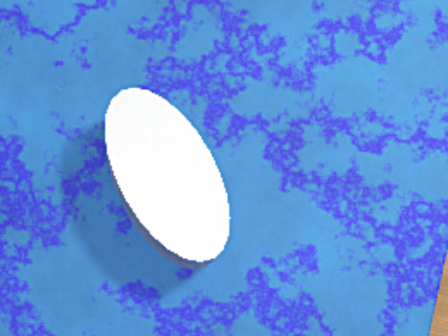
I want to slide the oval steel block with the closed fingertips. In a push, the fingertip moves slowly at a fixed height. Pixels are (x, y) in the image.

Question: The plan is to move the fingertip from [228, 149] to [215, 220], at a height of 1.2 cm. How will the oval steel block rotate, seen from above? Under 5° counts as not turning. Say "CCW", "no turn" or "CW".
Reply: CW
